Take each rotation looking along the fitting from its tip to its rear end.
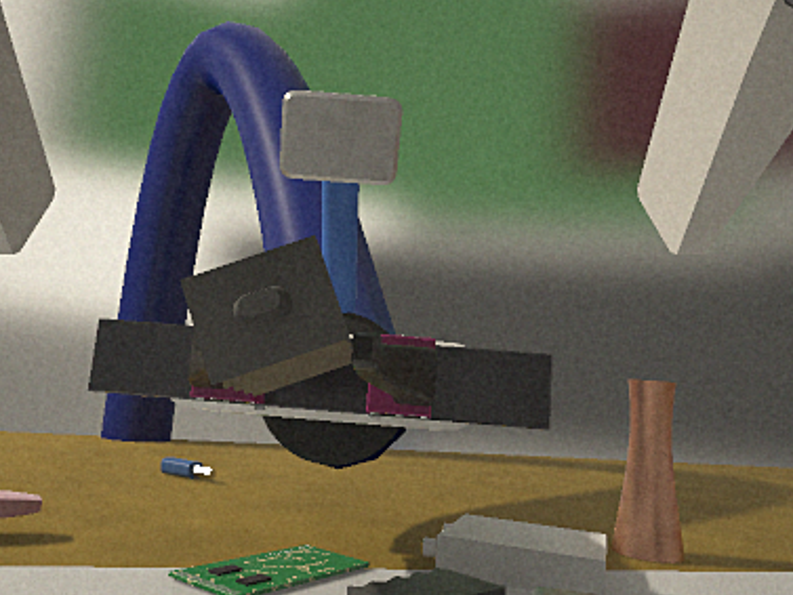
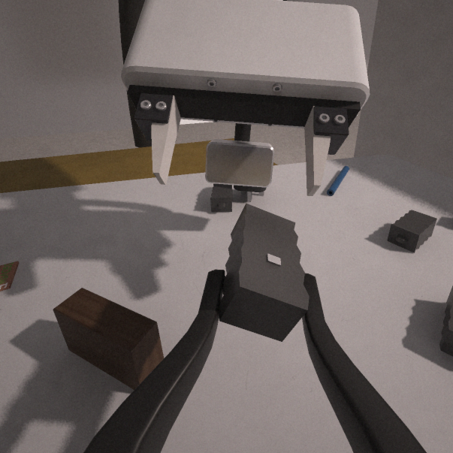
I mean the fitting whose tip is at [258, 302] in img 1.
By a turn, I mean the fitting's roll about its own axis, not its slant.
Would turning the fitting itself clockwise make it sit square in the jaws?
Yes

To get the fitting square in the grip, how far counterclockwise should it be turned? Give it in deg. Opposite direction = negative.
-24
